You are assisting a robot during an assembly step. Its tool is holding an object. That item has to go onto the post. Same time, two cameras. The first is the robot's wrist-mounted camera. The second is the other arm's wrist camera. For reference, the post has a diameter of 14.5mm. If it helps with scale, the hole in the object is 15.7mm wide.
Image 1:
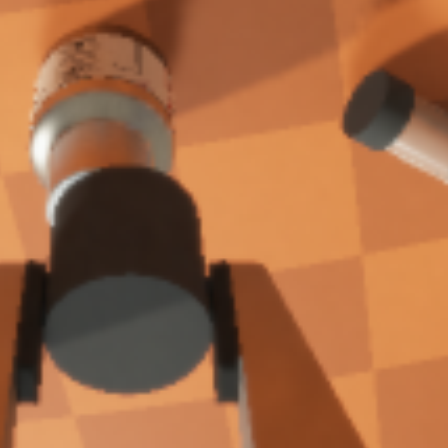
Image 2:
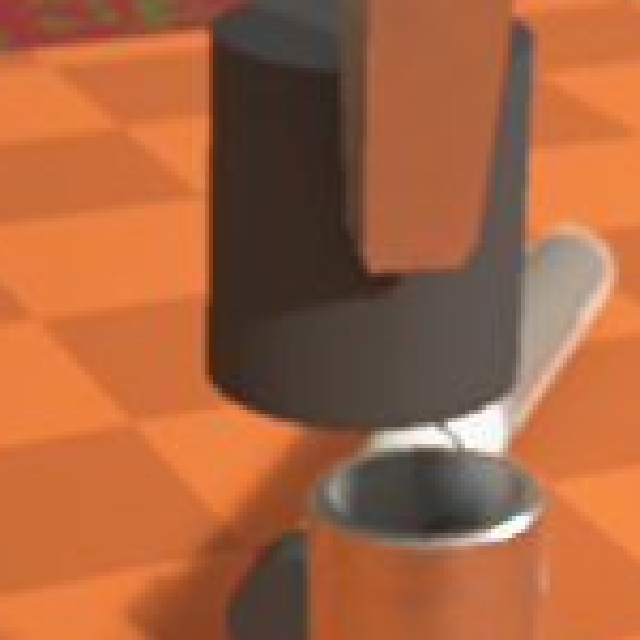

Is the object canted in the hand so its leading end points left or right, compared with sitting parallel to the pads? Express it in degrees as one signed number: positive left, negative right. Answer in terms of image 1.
1

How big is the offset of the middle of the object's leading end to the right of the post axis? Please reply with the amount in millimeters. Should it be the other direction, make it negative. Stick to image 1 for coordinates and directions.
4

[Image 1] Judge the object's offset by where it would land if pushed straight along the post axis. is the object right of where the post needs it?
yes

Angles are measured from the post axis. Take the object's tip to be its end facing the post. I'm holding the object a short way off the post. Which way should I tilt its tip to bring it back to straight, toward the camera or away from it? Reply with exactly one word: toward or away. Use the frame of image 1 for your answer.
away

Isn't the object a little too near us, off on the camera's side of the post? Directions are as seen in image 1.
Yes

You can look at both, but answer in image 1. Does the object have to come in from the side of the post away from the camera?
No
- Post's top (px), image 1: [99, 213]
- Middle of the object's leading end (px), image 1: [125, 223]
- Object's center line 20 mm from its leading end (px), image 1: [127, 327]
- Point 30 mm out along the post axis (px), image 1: [94, 362]
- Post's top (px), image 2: [426, 490]
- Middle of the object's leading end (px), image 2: [362, 373]
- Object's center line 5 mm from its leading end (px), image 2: [365, 296]
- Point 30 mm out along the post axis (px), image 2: [430, 18]
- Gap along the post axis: 7 mm
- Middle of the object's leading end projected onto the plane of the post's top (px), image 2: [362, 472]
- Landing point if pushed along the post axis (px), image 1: [126, 194]
